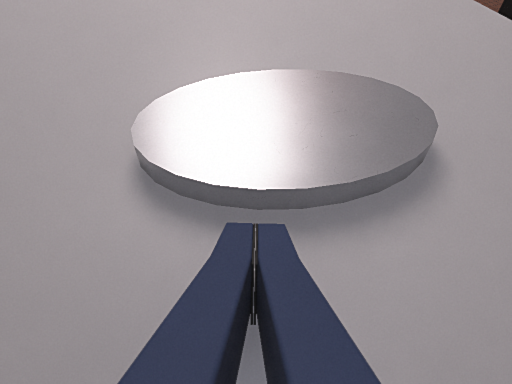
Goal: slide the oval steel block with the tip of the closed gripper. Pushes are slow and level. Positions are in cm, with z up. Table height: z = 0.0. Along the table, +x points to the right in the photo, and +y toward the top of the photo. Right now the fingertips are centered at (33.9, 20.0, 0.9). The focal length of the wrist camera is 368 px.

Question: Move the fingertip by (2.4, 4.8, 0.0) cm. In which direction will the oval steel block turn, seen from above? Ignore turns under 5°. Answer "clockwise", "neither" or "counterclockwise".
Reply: counterclockwise

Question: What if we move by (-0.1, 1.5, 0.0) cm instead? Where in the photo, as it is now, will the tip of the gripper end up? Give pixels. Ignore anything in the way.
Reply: (253, 213)

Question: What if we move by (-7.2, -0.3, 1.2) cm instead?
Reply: (34, 234)
